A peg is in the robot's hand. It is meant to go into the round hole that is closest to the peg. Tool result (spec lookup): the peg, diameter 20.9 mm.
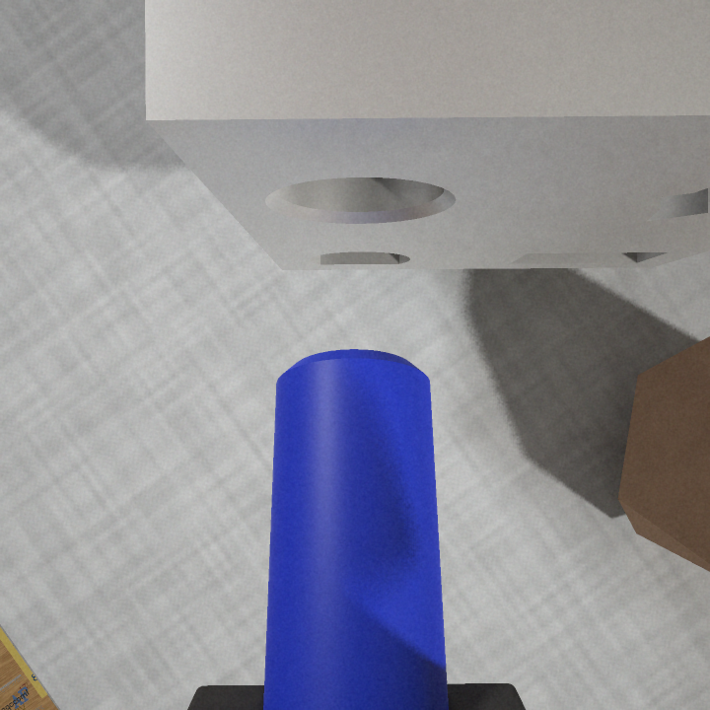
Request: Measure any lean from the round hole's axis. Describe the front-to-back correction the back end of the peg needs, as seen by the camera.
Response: Leaning away from the camera
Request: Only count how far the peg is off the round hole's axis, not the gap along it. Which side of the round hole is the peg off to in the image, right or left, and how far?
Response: Left, 1.1 mm
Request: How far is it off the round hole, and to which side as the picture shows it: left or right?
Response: 1.1 mm to the left
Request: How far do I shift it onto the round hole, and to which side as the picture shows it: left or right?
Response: 1.1 mm to the right
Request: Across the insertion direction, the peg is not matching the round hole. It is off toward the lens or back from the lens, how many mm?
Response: Back from the lens, 6.0 mm.
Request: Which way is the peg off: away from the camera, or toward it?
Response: away
